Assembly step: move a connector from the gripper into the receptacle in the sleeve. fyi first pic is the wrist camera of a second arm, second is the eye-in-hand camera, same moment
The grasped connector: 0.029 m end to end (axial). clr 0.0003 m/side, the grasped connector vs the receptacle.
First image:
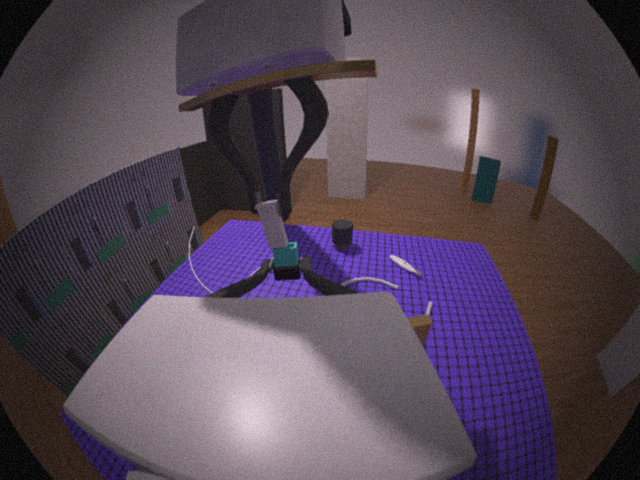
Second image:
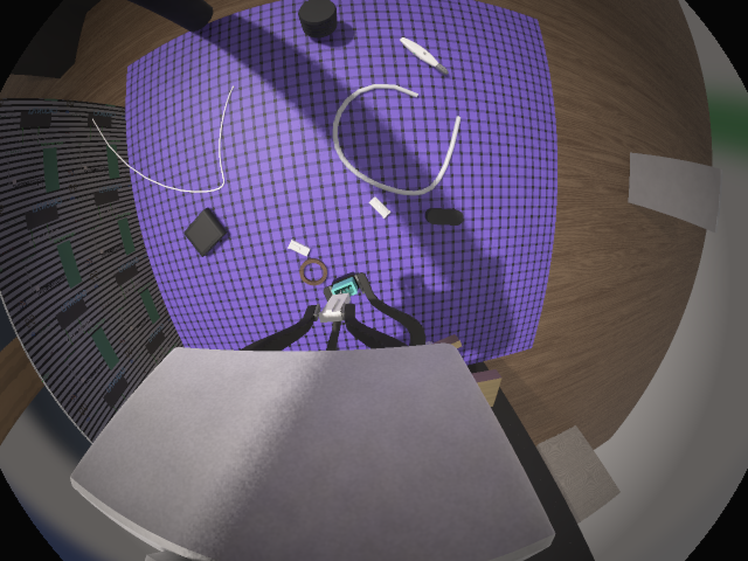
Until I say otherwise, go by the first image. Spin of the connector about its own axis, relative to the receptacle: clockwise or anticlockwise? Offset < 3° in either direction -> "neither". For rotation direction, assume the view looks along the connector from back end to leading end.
clockwise
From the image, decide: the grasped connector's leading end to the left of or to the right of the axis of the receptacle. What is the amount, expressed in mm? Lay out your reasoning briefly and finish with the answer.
Leading end at (279, 246), receptacle at (284, 245)
Gap along the axis ≈ 1.1 mm
Pushed straight in, it lands at (279, 247)
Its miss has a component of 5.6 px to the left
Scale that way ≈ 1.54 px/mm
Offset = 5.6 / 1.54 = 3.6 mm
So: 3.6 mm left
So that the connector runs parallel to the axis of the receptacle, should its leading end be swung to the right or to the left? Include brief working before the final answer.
Leading end at (279, 246)
20 mm back along its center line: (270, 216)
If it were straight, that would be at (275, 216)
The difference has a component of 5.3 px to the left
At about 1.63 px/mm, that's 5.3 / 1.63 = 3.3 mm
Its back end leans asin(3.3 / 20) = 9° that way, so its leading end points to the right
So: left
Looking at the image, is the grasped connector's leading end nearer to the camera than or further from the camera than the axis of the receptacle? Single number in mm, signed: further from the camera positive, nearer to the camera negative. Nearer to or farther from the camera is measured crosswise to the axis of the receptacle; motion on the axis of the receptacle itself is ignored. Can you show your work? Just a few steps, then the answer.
The first image: leading end at (279, 246), receptacle at (284, 245)
The second image: leading end at (341, 297), receptacle at (344, 291)
Let g be the gap along the axis, d the offset away from the first image's camera, and s the offset to the right in the first image
s ≈ -3.6 mm
In the first image it looks 0.1 mm out along the axis: 0.91 g + 0.4 d + 0.01 s = 0.1
In the second image it looks 4.2 mm out along the axis: 0.31 g - 0.66 d - 0.68 s = 4.2
Solving: g = 1.1 mm, d = -2.1 mm
So: -2.1
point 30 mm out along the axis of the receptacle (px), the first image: (280, 200)
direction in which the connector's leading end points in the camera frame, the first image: [0.20, 0.90, 0.40]
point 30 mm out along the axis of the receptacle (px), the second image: (340, 307)
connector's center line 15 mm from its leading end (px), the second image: (336, 306)
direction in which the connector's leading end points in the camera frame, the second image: [0.11, -0.32, 0.94]
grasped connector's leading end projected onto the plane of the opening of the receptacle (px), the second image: (341, 297)
